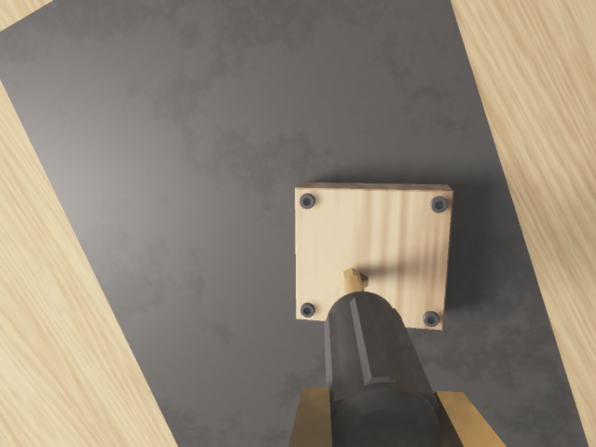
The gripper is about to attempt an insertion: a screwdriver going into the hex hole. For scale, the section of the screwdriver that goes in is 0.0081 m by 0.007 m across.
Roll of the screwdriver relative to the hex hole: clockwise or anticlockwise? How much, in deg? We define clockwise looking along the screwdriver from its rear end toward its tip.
1.1° clockwise
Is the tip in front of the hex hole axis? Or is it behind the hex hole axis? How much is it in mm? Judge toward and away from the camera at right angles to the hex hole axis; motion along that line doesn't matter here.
2.2 mm in front
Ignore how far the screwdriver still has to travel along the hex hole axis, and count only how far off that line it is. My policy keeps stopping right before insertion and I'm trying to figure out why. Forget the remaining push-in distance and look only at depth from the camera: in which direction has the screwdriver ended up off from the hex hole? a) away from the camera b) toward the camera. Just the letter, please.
b
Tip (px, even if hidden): (350, 275)
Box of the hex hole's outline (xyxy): [350, 272, 368, 290]
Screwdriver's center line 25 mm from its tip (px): (355, 298)
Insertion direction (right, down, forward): [0.18, -0.23, 0.96]
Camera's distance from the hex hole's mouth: 19.3 cm
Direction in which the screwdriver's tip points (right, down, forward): [0.04, -0.24, 0.97]
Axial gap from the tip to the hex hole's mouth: 0.6 mm
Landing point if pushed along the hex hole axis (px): (351, 275)
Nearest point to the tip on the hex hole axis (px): (359, 281)
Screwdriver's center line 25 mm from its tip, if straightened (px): (346, 298)
